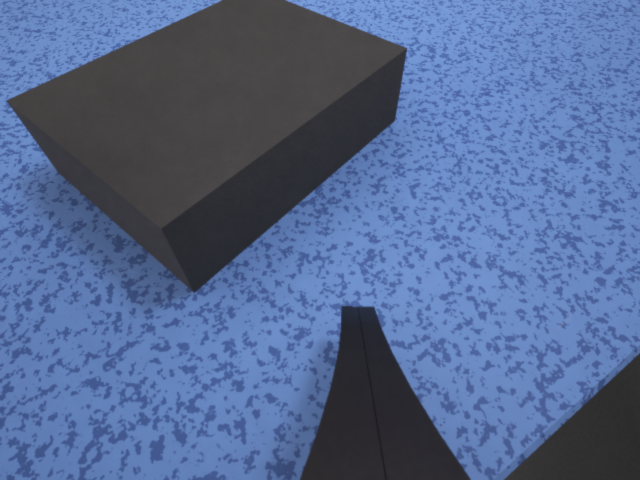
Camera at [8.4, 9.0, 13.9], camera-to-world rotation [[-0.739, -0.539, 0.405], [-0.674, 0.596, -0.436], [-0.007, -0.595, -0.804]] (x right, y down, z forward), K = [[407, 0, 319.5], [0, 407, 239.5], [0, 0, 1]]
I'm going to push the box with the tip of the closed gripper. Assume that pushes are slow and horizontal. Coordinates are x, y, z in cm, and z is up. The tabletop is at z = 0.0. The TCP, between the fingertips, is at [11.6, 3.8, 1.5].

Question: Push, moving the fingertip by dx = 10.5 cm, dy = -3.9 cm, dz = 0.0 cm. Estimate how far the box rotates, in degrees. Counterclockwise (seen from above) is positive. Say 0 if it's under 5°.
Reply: 0

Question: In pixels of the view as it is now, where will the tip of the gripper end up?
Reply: [238, 127]

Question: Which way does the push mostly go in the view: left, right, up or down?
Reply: up
